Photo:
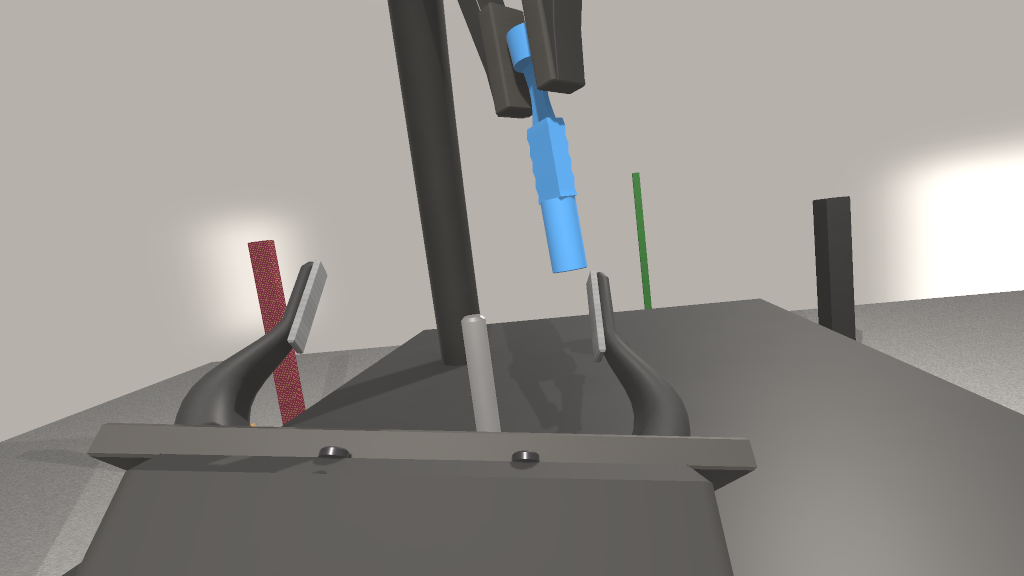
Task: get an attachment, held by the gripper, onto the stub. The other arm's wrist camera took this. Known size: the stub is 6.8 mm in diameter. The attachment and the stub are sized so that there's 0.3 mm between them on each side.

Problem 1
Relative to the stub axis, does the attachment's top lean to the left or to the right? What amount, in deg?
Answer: left, 3 degrees
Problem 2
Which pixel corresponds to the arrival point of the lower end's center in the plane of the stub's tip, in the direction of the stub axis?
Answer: (572, 291)
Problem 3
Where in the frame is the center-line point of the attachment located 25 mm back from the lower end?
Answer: (556, 194)
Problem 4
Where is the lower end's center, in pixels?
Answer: (570, 270)
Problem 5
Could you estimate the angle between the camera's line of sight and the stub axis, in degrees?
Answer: 80 degrees
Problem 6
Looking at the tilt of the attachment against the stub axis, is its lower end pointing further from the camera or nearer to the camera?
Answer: nearer
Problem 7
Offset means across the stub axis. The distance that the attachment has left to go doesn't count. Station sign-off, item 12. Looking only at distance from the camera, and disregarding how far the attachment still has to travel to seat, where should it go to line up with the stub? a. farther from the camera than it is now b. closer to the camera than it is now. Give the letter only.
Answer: b
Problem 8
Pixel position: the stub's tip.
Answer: (472, 316)
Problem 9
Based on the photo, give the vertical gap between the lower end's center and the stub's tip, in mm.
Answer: 7.0 mm
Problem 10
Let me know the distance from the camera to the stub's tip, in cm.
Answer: 12.7 cm
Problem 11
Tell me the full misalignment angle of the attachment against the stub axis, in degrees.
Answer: 5 degrees
